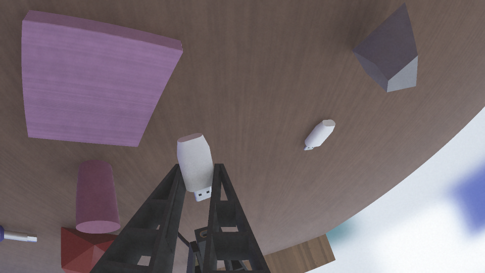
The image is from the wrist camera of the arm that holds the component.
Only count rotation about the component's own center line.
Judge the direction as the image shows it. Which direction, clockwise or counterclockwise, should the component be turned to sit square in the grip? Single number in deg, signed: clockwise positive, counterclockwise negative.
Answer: 26

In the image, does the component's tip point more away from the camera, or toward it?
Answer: Away
